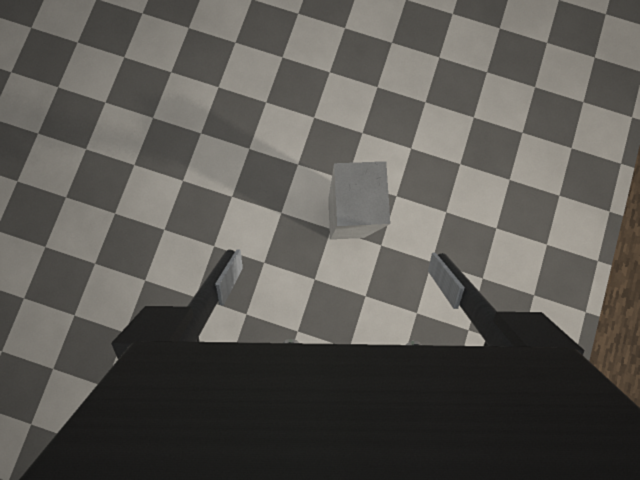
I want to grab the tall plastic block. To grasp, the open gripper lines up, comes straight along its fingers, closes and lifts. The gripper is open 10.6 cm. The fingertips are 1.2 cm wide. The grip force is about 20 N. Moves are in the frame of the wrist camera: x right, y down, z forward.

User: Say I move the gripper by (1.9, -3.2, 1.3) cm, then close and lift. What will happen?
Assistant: The fingers miss it, and close on air.
